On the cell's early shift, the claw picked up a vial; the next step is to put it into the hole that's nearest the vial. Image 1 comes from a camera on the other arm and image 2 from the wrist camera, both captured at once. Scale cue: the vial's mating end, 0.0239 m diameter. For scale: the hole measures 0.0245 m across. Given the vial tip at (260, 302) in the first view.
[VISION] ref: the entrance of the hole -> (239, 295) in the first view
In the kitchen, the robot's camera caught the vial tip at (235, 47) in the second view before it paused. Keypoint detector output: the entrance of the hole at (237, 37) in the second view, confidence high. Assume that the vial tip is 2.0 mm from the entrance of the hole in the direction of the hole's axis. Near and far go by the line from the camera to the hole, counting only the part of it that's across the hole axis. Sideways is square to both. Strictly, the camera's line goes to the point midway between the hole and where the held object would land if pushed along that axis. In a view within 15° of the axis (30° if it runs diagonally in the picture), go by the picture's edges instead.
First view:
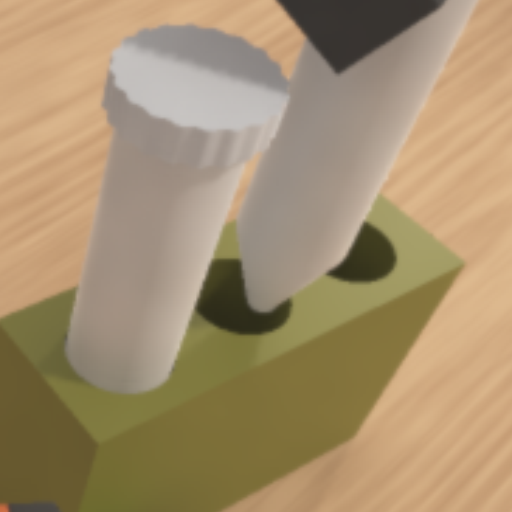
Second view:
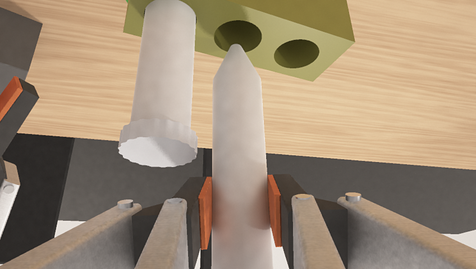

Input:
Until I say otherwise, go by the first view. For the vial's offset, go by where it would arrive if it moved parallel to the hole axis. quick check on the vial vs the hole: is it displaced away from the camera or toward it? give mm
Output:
toward the camera, 1.9 mm
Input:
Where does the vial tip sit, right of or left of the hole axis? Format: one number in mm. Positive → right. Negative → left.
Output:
+5.0
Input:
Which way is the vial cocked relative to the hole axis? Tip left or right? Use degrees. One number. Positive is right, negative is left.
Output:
-0.6
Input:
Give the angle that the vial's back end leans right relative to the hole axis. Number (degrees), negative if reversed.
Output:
+0.6
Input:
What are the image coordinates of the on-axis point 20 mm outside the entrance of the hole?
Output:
(265, 231)
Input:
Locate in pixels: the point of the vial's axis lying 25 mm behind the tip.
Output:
(297, 220)
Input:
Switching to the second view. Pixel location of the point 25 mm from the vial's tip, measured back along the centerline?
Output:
(237, 88)
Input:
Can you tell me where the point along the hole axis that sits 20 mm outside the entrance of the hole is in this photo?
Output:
(238, 69)
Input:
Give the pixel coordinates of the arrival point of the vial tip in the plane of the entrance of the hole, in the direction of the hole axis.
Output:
(235, 44)
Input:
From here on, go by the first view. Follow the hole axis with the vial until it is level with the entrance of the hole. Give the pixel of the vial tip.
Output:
(257, 308)
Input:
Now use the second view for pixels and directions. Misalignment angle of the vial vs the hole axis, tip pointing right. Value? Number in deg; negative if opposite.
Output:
-0.6
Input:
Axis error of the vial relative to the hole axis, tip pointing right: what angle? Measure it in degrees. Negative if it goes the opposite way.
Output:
-0.6
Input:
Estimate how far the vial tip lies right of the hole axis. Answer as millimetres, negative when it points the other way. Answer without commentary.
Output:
-1.1
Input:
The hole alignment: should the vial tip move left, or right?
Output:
right
